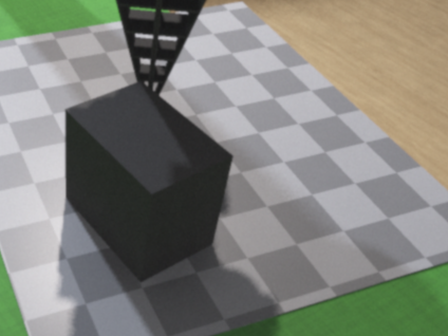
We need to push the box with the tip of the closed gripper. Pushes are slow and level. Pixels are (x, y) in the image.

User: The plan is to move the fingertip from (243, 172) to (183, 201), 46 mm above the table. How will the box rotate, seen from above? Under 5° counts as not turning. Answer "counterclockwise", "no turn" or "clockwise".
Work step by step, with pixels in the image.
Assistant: In the image, it goes mostly left.
The center of mass is at (141, 178). Projected to the push's height, it's at (142, 165).
The push's line passes below the center of mass.
Pushing left, below the center of mass, turns it clockwise.
Answer: clockwise
